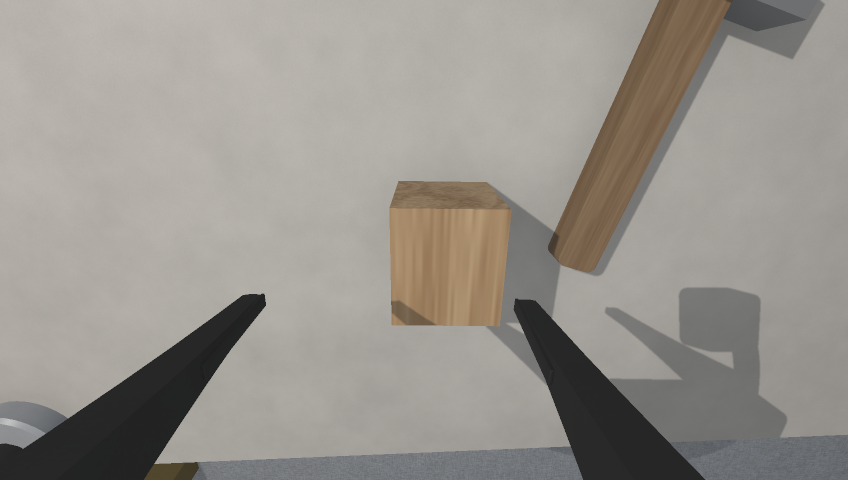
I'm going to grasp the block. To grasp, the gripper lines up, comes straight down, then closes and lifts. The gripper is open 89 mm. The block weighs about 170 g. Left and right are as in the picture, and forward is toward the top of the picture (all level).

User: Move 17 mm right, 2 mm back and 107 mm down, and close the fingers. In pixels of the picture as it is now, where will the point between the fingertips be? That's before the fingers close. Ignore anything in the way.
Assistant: (431, 220)

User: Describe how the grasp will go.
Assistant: It's held firmly, and lifts cleanly.

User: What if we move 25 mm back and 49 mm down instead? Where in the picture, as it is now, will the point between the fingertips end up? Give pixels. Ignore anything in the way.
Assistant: (400, 295)

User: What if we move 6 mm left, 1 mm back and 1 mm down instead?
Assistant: (375, 301)
